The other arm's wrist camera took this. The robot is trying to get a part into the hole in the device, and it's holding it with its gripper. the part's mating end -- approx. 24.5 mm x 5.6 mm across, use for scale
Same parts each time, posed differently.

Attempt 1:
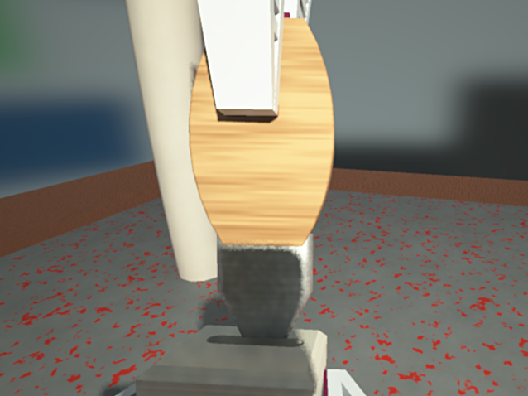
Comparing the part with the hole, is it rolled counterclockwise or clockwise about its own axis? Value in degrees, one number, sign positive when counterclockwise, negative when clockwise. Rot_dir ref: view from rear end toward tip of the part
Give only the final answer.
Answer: 2.0
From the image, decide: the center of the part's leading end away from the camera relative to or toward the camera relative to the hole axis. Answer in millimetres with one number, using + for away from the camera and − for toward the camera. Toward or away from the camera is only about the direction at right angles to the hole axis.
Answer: 1.4
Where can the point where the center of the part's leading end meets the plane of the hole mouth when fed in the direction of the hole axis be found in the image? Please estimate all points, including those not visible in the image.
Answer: [265, 338]
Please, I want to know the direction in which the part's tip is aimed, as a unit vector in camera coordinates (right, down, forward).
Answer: [-0.02, 1.00, 0.09]

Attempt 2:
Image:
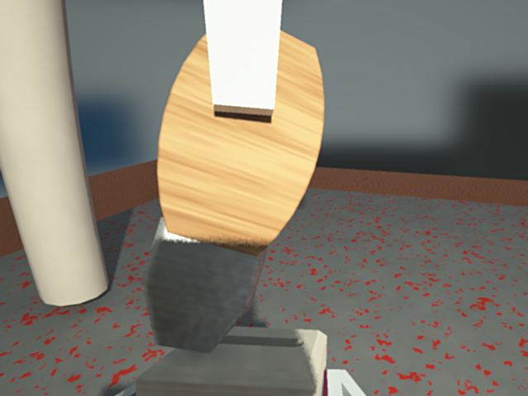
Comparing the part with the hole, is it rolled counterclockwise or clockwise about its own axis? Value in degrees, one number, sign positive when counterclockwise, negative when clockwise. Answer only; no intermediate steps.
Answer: 23.5
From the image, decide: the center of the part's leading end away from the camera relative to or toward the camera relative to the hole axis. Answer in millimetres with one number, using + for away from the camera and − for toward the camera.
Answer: -5.6
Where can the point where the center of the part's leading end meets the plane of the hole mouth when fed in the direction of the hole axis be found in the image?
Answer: [183, 355]
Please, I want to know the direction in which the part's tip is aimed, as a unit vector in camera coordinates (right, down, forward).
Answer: [-0.26, 0.96, -0.09]

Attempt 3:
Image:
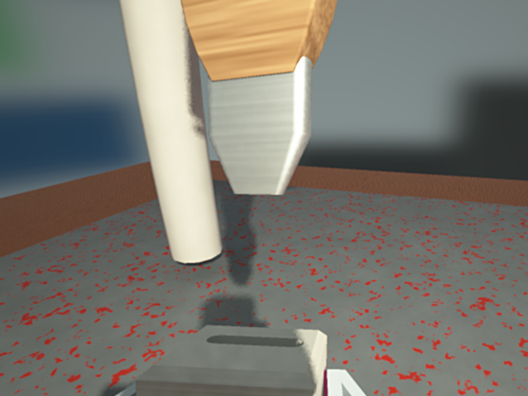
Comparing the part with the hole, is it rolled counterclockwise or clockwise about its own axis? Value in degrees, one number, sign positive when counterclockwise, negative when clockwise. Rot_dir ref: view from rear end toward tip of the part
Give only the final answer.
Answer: -16.8
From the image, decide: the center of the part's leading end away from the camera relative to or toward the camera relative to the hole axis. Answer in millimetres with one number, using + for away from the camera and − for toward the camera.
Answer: -8.0
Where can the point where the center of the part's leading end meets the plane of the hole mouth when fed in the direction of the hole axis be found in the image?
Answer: [256, 352]
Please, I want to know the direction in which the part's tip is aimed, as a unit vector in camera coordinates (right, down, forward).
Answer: [-0.03, 0.99, 0.13]

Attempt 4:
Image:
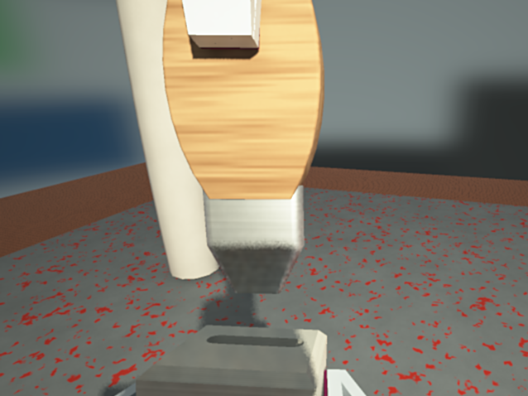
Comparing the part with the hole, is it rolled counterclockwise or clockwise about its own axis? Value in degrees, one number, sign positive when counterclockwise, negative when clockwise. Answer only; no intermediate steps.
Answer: -0.5
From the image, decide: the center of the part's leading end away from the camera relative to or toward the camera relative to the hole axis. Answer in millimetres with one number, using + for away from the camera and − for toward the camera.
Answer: 1.9
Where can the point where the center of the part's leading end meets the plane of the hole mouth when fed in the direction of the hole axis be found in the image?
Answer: [257, 338]
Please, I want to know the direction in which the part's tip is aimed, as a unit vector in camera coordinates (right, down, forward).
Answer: [0.00, 0.98, 0.21]

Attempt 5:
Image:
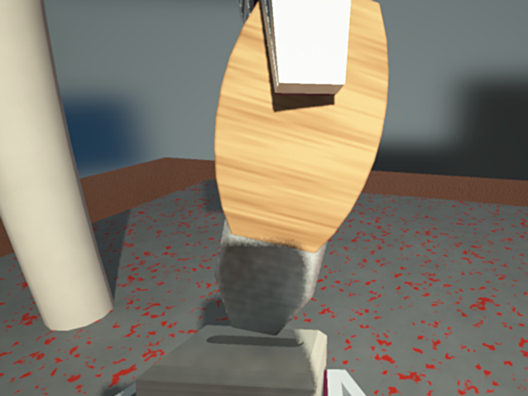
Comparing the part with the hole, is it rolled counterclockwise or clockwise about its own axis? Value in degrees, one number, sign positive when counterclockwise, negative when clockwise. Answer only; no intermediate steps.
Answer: 9.2
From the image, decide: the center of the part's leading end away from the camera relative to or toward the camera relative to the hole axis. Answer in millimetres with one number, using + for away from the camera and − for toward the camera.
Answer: 0.2
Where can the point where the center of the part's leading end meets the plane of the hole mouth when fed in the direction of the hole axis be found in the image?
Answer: [254, 340]
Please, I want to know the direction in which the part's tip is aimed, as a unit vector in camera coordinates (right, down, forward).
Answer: [-0.25, 0.94, 0.23]

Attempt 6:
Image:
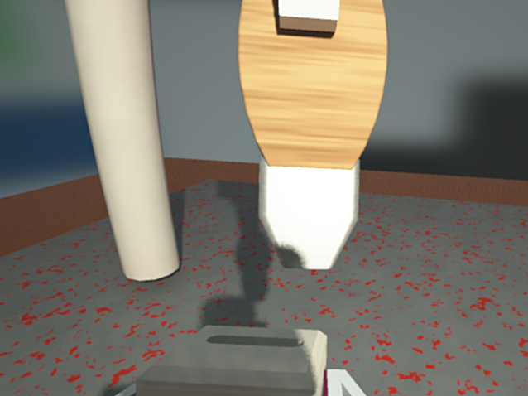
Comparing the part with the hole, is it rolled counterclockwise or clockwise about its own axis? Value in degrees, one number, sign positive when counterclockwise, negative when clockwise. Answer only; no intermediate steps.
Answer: 9.5
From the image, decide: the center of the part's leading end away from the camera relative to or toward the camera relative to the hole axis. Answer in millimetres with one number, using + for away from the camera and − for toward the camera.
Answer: -2.8
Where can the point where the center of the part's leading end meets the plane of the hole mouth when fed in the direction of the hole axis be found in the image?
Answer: [305, 343]
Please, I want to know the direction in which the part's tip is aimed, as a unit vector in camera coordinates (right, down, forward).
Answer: [-0.03, 1.00, 0.04]

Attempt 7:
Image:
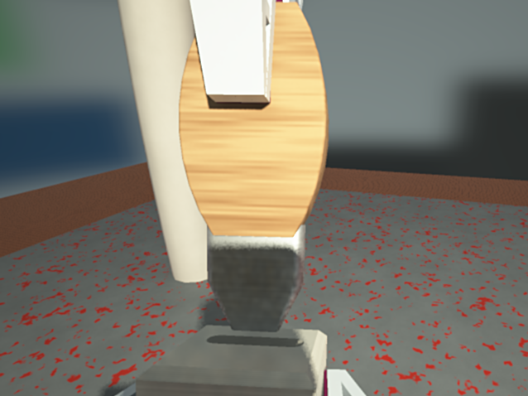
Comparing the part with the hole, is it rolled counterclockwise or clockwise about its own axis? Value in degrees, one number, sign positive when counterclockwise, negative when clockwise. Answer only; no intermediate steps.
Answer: 0.0
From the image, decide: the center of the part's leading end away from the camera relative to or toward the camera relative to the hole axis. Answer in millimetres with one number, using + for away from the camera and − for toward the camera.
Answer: 0.0
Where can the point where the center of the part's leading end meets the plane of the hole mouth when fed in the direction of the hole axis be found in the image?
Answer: [255, 340]
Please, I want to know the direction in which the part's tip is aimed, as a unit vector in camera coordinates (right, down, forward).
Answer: [-0.03, 1.00, 0.09]
